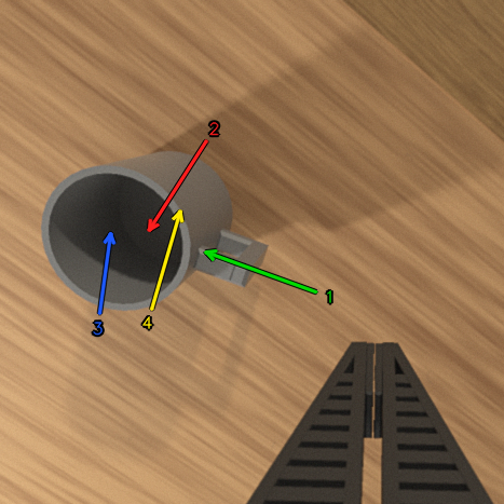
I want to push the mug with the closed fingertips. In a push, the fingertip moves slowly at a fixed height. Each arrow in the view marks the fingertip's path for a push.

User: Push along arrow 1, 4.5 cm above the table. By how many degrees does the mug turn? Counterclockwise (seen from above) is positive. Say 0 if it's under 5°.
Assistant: 0
